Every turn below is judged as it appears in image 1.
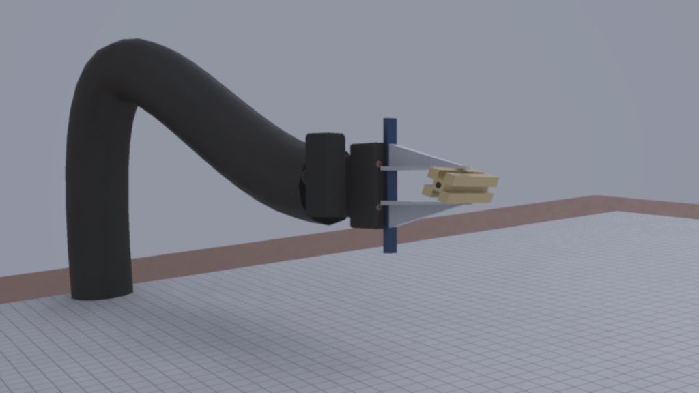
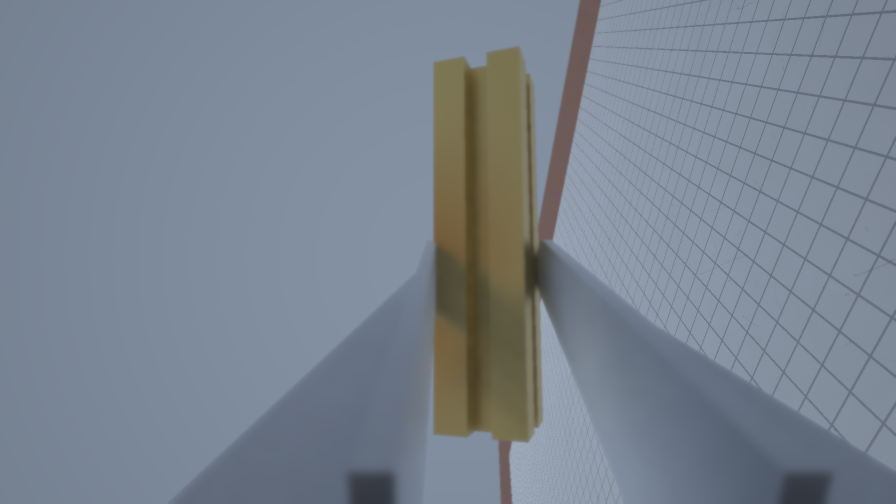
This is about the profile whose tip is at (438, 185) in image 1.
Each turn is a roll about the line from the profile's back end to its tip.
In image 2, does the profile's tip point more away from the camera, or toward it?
away
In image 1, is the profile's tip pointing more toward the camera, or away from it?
toward
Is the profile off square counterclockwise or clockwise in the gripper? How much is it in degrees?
clockwise, 19.0°
